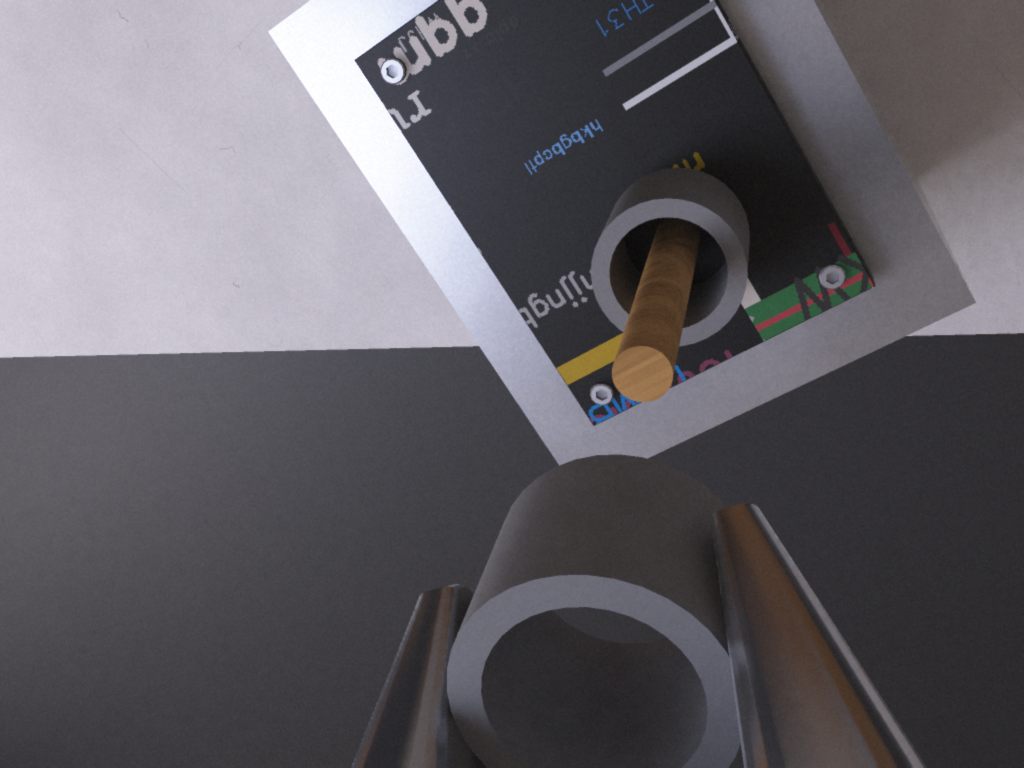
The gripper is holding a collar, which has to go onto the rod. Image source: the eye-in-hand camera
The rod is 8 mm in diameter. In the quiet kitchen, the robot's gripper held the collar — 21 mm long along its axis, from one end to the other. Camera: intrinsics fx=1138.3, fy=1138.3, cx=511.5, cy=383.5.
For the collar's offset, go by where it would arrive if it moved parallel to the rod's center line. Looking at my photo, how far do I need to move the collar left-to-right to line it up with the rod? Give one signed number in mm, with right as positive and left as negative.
-2.8 mm
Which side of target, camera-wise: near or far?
Far.
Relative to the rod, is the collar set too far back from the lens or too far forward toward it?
Too far back from the lens, 3.6 mm.
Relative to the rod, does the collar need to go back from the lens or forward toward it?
Forward toward the lens, 3.6 mm.
